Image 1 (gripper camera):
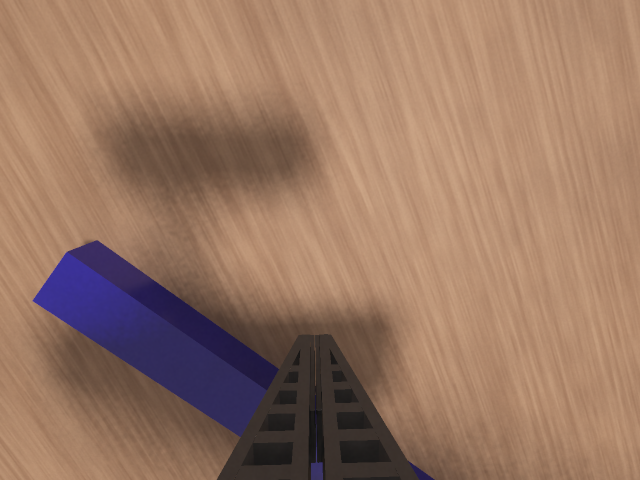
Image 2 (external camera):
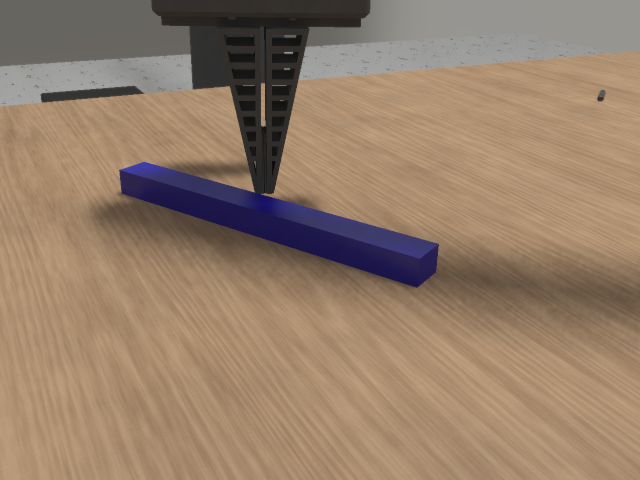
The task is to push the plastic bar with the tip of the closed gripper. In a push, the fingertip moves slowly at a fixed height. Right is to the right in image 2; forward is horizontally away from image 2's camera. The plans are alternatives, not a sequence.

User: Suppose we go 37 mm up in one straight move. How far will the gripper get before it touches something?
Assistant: All the way

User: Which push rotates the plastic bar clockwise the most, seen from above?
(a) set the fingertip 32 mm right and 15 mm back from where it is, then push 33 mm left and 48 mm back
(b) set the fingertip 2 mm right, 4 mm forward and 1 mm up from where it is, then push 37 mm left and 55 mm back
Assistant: (a)

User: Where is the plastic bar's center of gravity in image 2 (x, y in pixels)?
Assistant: (261, 215)

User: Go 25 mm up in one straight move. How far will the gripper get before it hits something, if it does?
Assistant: All the way

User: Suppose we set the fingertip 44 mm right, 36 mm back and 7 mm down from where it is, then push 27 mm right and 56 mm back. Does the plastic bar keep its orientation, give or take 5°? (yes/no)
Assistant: no

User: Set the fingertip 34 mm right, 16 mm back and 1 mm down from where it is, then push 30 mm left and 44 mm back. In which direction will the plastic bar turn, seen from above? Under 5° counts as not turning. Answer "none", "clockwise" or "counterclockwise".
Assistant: clockwise
